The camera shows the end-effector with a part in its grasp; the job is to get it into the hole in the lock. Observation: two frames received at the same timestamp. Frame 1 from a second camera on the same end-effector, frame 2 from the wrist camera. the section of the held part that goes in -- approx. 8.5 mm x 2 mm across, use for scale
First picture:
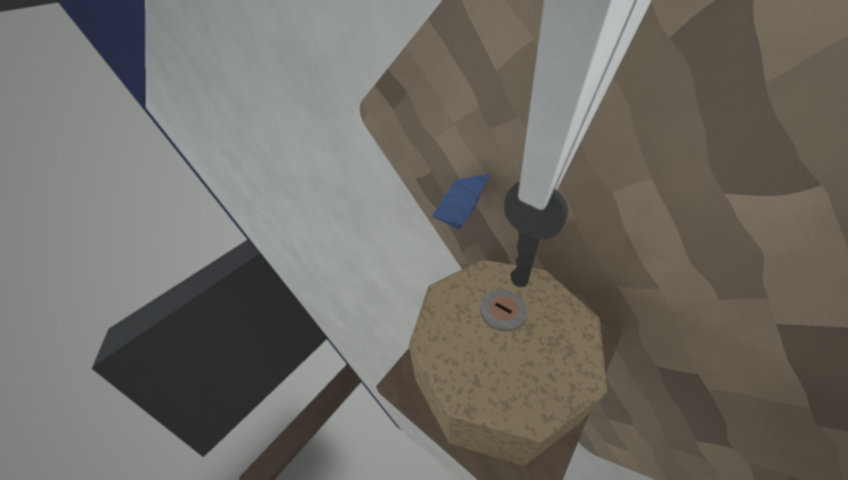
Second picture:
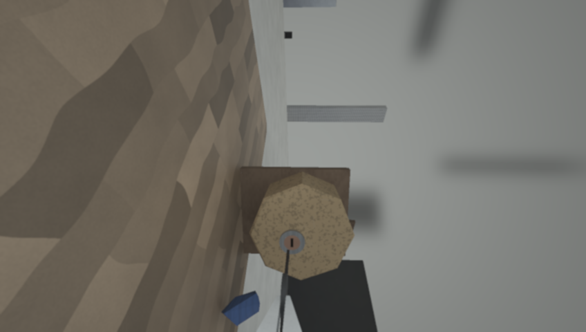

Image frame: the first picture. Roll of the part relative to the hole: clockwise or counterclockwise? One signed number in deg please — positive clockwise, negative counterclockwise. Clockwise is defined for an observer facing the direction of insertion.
0
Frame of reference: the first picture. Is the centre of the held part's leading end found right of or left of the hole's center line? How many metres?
Right, 0.0040 m
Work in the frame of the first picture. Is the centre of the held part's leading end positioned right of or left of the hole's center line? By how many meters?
Right, 0.0040 m
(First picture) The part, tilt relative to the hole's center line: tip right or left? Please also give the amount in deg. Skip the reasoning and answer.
0°
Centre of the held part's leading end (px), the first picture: (517, 284)
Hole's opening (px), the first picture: (503, 308)
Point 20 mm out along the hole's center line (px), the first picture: (508, 283)
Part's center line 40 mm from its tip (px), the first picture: (532, 218)
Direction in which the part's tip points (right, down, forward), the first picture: [0.06, 0.71, 0.70]
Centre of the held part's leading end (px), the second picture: (288, 252)
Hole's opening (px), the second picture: (292, 242)
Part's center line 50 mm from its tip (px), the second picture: (283, 303)
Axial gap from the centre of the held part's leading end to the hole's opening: 0.0195 m
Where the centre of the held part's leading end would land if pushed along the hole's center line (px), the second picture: (289, 239)
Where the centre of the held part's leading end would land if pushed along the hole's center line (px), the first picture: (511, 308)
